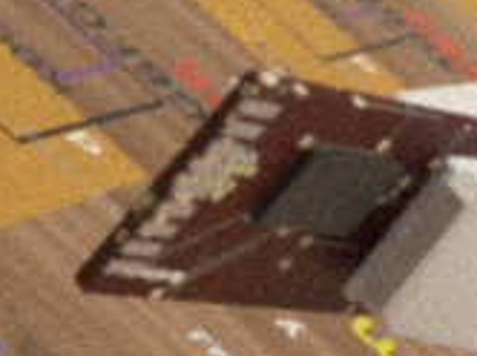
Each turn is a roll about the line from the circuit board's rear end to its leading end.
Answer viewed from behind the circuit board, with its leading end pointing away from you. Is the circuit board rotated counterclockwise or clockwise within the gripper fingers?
counterclockwise

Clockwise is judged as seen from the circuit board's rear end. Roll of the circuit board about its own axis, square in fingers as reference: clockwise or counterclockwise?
counterclockwise

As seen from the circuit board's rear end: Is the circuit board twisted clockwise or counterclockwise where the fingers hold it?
counterclockwise

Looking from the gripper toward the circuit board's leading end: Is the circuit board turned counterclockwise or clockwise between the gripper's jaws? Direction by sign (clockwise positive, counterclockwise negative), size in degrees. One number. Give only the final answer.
-4
